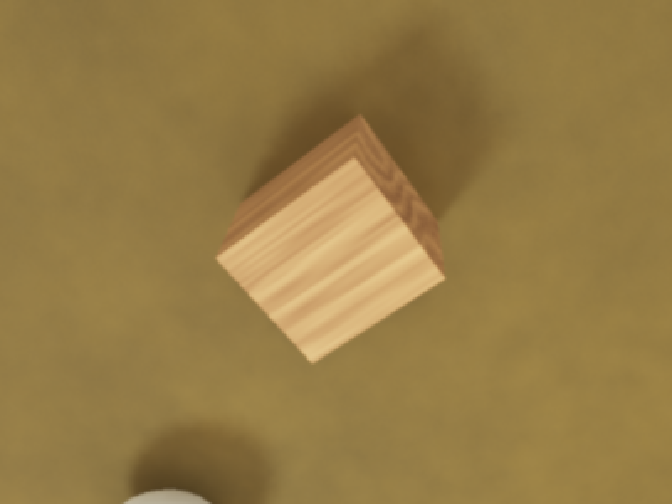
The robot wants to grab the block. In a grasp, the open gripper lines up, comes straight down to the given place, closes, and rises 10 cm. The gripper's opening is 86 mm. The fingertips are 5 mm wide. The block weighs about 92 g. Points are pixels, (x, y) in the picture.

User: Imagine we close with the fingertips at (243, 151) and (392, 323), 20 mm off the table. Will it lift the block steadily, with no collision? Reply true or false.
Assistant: true
